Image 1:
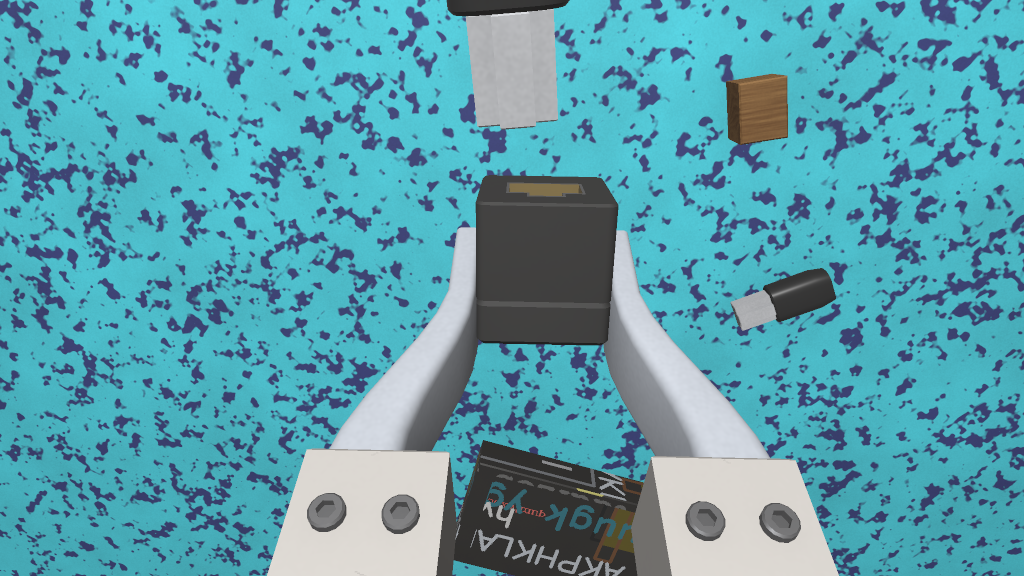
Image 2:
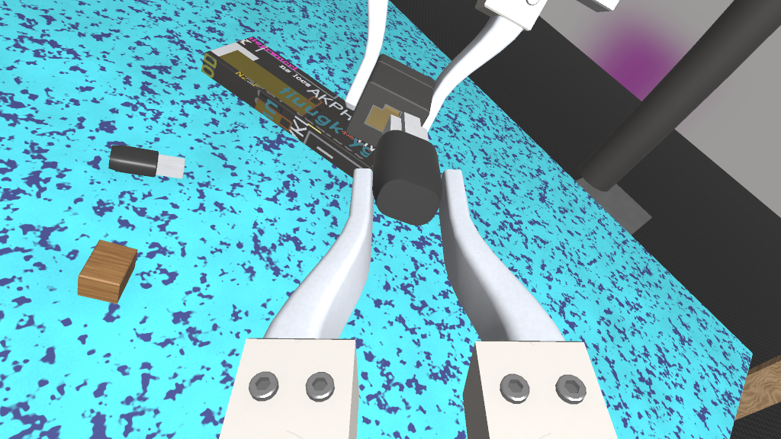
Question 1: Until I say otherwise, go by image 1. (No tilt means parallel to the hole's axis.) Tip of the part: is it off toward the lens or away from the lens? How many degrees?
Away from the lens, 9°

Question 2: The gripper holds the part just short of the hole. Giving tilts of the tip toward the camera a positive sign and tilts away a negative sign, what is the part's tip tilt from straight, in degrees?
-9°

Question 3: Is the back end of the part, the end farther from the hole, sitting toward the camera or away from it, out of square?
Toward the camera

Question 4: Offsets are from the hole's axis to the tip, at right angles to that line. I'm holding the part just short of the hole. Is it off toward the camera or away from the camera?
It's off toward the camera.

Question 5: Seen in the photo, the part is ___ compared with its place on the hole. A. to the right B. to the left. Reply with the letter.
B

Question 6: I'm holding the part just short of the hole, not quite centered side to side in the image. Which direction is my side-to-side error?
Leftward.

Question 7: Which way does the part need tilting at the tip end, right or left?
Left

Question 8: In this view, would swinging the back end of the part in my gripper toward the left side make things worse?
Yes

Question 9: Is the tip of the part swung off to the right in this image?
Yes.
